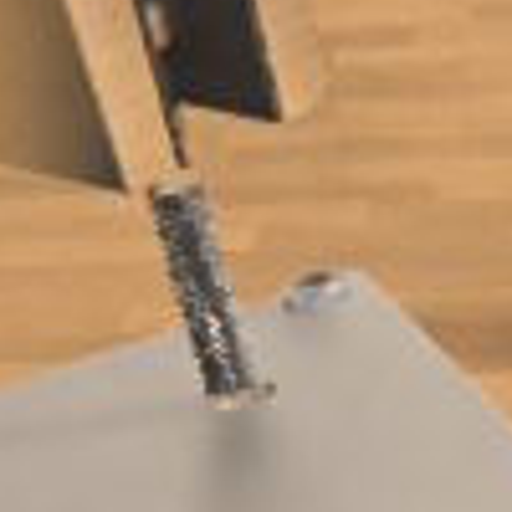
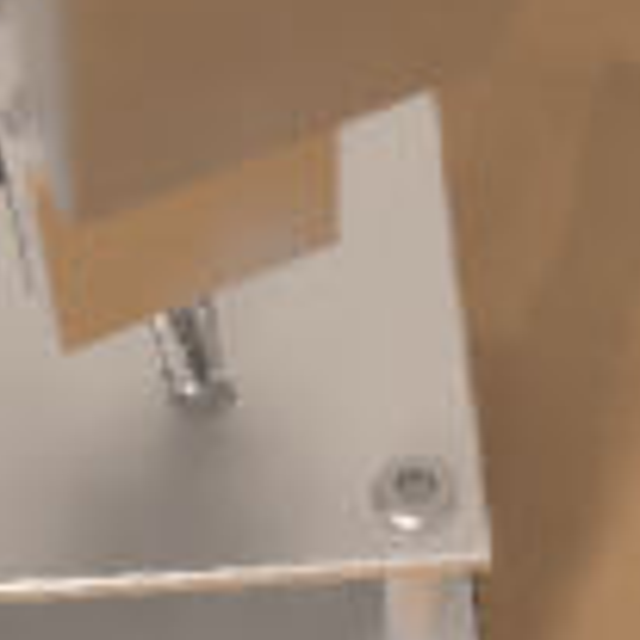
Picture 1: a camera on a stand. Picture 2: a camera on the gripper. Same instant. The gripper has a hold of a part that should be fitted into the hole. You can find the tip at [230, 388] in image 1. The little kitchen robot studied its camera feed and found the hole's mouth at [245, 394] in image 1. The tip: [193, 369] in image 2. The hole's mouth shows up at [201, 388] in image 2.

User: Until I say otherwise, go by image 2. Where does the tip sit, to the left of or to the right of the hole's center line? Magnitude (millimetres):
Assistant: 0.5 mm left
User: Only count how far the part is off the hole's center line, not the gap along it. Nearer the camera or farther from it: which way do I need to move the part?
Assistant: Nearer the camera.
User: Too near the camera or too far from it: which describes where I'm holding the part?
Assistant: Too far from it.
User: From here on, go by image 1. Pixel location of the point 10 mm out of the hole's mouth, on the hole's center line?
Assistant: [216, 291]
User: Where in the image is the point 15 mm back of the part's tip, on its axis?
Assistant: [186, 235]
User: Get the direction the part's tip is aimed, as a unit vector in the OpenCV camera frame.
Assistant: [0.22, 0.87, 0.45]
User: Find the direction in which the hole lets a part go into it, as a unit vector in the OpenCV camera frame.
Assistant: [0.22, 0.88, 0.41]
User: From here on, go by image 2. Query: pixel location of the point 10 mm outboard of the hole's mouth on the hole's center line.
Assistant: [193, 323]
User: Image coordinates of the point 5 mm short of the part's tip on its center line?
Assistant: [186, 336]
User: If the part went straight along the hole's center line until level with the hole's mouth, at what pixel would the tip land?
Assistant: [194, 376]
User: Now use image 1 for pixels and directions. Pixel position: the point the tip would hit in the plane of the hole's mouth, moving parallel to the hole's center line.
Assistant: [233, 401]
